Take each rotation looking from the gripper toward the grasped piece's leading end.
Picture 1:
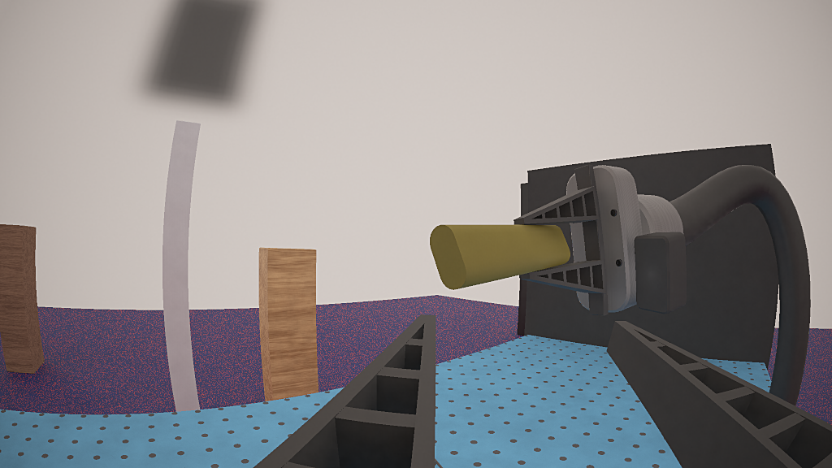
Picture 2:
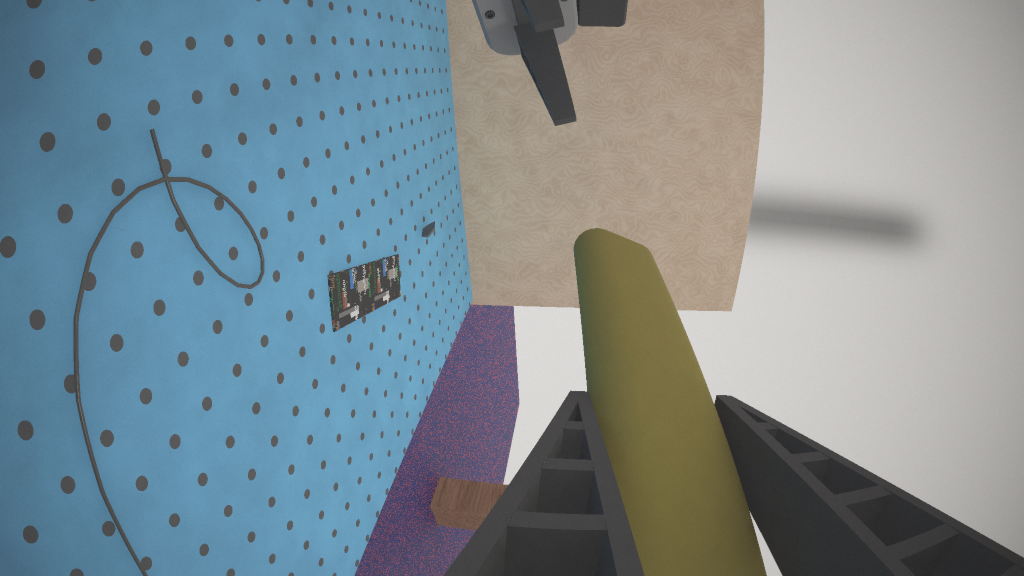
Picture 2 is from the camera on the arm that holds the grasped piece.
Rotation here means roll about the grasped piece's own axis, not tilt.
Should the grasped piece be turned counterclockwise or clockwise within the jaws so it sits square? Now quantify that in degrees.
18° counterclockwise
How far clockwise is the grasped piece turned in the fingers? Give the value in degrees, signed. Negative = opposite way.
18
